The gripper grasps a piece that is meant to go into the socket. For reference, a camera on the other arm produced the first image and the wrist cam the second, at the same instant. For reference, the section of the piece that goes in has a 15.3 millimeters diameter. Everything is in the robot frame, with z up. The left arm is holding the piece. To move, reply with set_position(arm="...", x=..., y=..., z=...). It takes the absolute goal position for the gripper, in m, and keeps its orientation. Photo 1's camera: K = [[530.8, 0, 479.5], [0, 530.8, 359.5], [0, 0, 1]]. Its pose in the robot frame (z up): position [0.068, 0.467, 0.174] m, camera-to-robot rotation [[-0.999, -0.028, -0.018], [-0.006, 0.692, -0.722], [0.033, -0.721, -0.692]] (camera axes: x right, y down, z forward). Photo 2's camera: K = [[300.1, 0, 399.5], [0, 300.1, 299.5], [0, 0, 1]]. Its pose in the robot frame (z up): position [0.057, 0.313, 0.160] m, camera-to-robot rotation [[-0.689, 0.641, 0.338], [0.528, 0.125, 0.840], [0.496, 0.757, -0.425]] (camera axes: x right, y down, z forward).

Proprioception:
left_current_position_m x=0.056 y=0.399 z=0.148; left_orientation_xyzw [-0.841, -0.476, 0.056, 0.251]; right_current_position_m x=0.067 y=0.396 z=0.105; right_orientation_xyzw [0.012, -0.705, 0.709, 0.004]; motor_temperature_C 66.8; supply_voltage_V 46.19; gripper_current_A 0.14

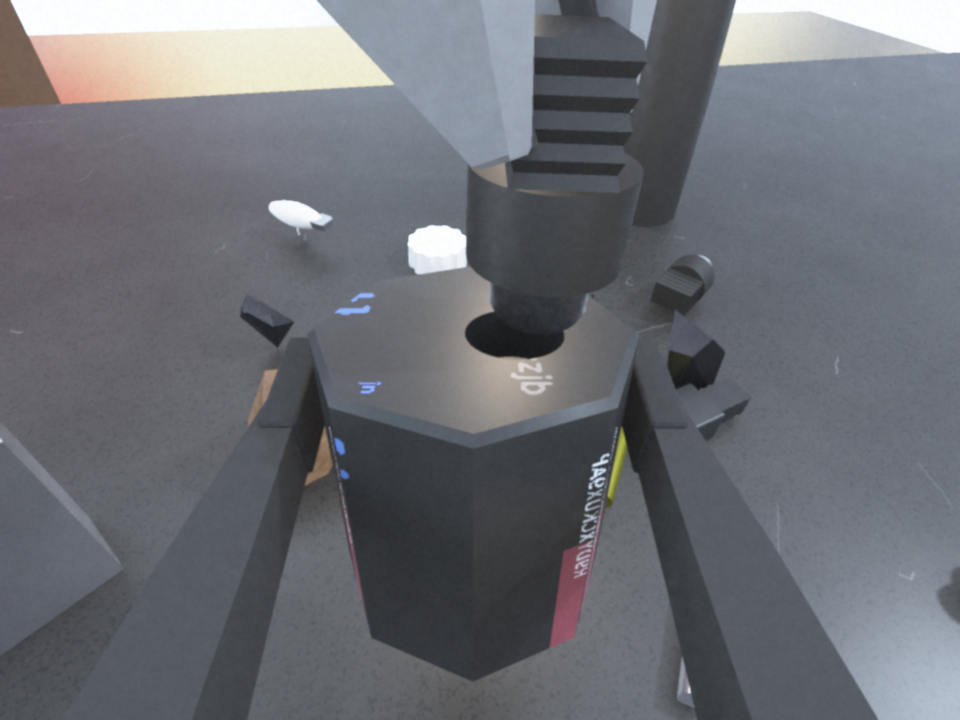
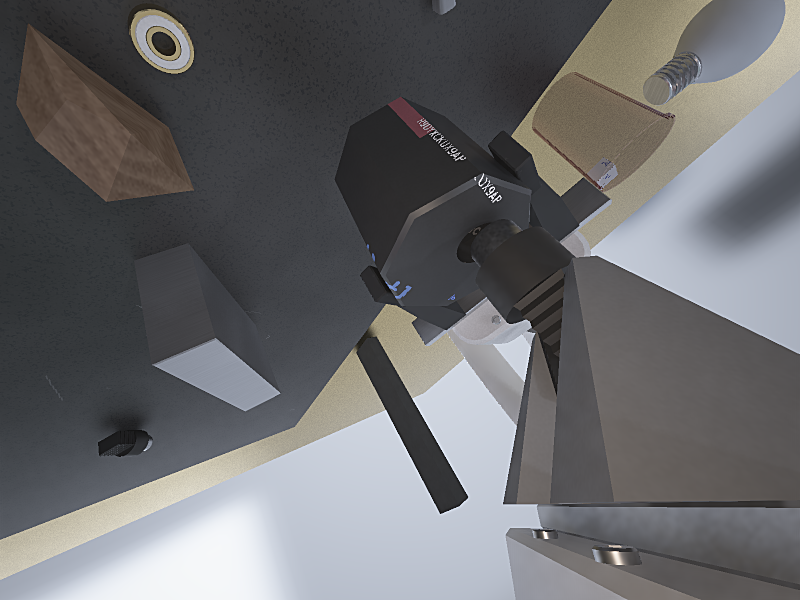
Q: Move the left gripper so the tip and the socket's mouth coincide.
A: set_position(arm="left", x=0.059, y=0.402, z=0.146)

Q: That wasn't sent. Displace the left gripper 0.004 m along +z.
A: set_position(arm="left", x=0.056, y=0.399, z=0.152)
